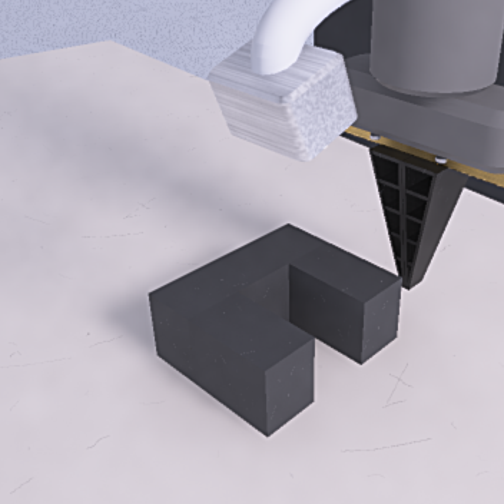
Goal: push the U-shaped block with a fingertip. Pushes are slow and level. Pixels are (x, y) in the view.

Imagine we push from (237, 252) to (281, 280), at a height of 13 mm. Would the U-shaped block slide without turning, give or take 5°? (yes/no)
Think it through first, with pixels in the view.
In the view, it goes mostly right.
The center of mass is at (273, 312). Projected to the push's height, it's at (273, 319).
The push's line passes above the center of mass.
Pushing right, above the center of mass, turns it clockwise.
Answer: no
